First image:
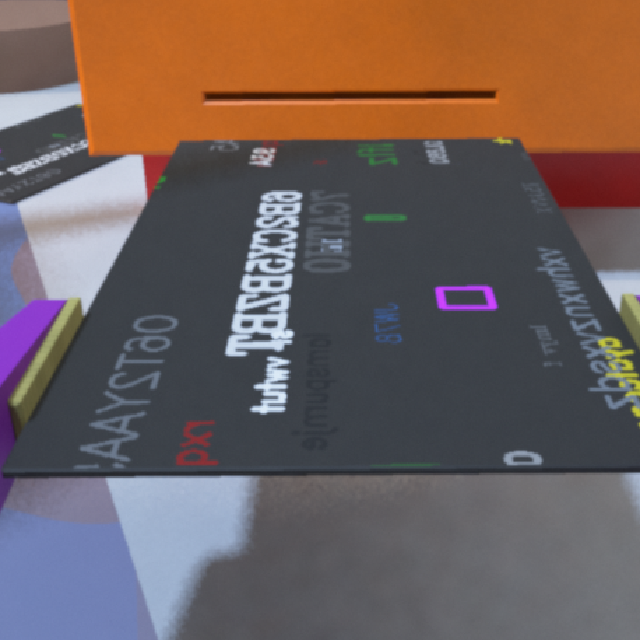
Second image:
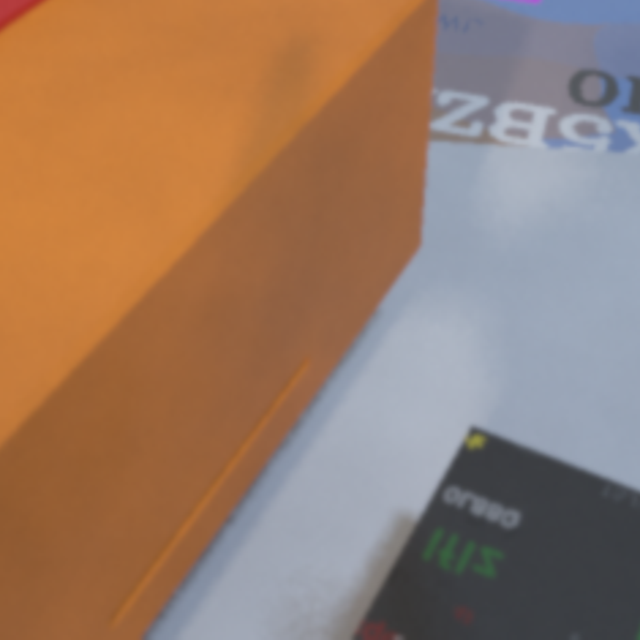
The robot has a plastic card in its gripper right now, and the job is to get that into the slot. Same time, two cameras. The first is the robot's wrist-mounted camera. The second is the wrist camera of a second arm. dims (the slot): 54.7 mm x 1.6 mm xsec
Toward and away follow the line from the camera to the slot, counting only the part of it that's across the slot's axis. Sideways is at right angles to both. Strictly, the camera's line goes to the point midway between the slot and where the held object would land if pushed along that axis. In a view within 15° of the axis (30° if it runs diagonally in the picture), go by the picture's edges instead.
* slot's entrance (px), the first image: x=350, y=96
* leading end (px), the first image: x=349, y=141
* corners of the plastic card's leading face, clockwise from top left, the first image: x=189, y=140, x=510, y=137, x=509, y=143, x=189, y=145
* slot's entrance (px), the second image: x=220, y=478
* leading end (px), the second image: x=397, y=557
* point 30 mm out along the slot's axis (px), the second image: x=405, y=560
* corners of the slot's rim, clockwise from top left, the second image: x=305, y=360, x=305, y=367, x=115, y=623, x=114, y=615
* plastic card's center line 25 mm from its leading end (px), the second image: x=569, y=632
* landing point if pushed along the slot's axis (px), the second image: x=219, y=478
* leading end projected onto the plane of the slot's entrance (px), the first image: x=349, y=96
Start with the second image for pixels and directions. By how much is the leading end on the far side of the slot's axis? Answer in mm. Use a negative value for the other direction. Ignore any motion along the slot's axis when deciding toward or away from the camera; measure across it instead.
-0.2
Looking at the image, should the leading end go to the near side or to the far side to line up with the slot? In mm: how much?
far side, 0.2 mm
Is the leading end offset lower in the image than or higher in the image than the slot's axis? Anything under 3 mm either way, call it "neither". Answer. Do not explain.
neither
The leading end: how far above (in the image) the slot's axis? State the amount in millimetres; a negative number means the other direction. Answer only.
-0.1
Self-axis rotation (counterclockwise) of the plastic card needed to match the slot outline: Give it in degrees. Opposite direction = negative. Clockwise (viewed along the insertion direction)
0
